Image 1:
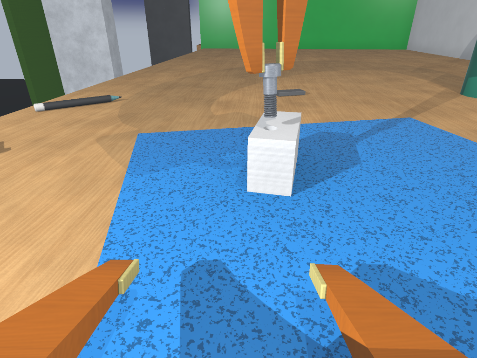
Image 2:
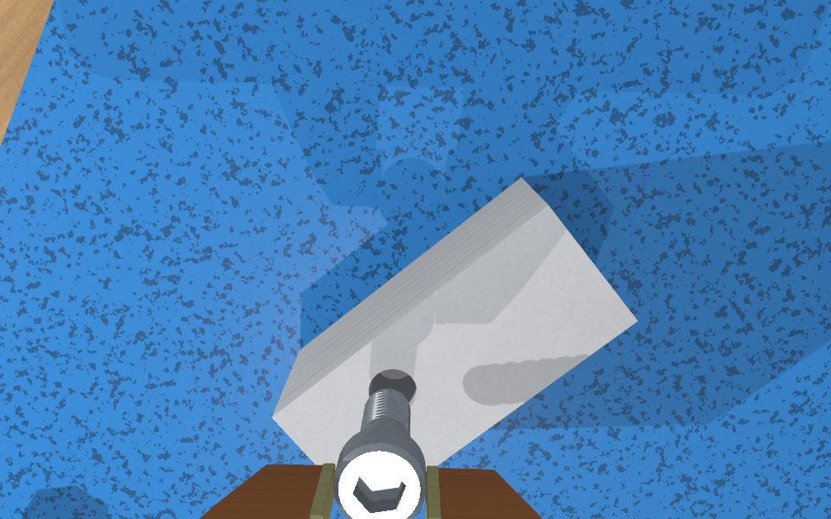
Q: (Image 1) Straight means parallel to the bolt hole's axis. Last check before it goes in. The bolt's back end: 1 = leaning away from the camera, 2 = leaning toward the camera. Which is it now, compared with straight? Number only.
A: 1

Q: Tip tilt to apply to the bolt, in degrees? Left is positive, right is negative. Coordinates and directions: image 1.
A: +3°

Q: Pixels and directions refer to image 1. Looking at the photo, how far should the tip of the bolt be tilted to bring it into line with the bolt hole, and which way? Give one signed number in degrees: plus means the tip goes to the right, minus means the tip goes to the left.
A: -3°
